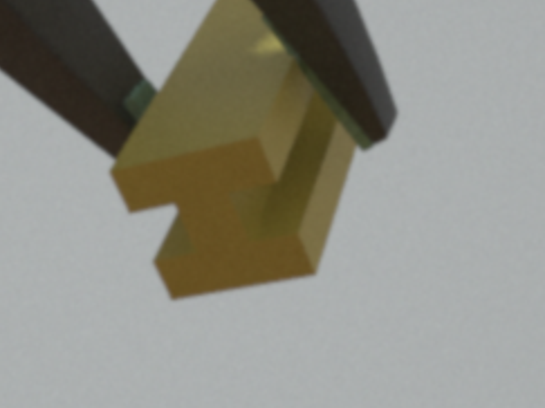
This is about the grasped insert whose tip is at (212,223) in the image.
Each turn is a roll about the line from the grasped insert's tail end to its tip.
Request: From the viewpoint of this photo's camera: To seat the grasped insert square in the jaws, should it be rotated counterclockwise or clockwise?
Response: Counterclockwise

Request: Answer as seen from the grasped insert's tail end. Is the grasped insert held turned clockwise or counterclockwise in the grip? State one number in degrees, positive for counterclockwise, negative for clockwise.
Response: 17

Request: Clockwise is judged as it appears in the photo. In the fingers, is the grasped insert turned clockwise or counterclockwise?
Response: Clockwise

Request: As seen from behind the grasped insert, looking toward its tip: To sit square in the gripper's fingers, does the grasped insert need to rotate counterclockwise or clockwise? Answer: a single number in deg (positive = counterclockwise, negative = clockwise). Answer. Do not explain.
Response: -17
